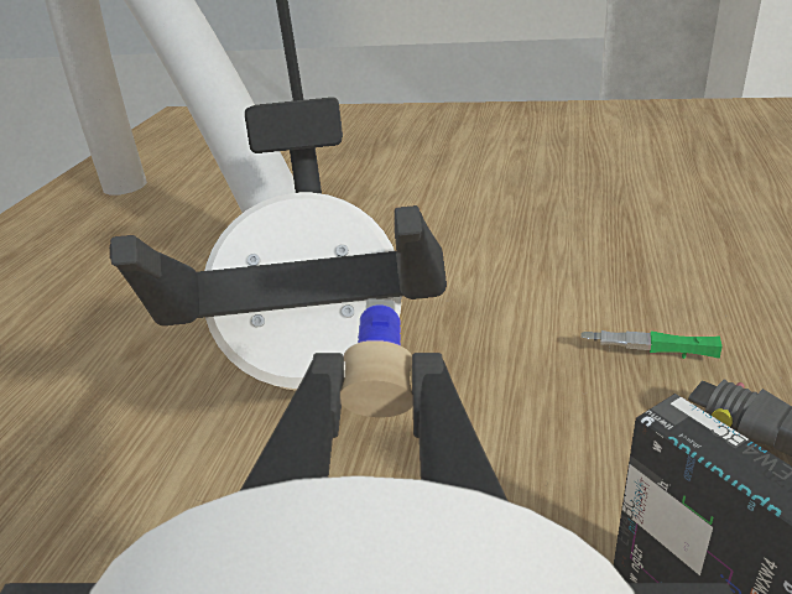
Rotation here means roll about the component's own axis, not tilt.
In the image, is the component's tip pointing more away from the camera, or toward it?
away

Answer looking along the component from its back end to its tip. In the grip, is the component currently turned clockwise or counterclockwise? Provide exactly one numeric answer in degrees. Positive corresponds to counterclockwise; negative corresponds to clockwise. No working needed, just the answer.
-5

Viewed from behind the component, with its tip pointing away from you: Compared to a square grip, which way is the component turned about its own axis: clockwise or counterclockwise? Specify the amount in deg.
clockwise, 5°
